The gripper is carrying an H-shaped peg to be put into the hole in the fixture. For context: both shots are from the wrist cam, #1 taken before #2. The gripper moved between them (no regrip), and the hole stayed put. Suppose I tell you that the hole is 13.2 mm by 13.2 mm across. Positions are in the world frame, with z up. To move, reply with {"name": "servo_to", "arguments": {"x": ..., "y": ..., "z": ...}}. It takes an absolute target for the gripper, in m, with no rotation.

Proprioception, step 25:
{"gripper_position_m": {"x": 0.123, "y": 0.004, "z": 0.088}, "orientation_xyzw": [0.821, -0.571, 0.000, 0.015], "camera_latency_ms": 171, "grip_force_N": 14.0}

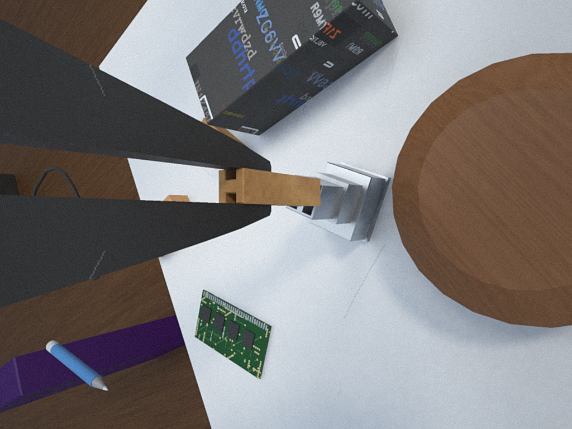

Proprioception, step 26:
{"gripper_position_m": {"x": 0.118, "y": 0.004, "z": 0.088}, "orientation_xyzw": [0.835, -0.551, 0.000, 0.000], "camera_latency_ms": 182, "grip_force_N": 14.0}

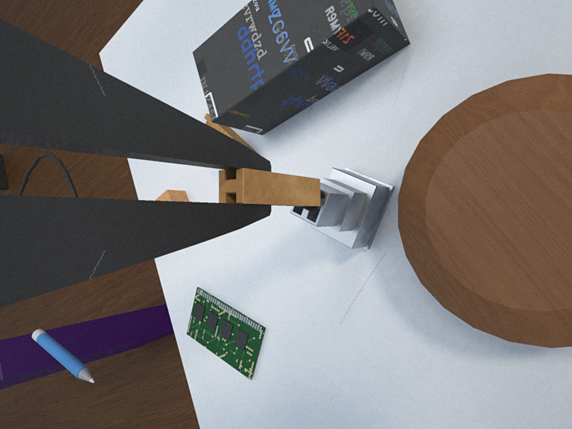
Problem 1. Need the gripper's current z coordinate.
0.088 m
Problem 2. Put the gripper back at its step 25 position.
{"name": "servo_to", "arguments": {"x": 0.123, "y": 0.004, "z": 0.088}}
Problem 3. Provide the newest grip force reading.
14.0 N
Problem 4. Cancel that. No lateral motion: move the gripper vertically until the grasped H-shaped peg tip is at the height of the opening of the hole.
{"name": "servo_to", "arguments": {"x": 0.118, "y": 0.004, "z": 0.086}}
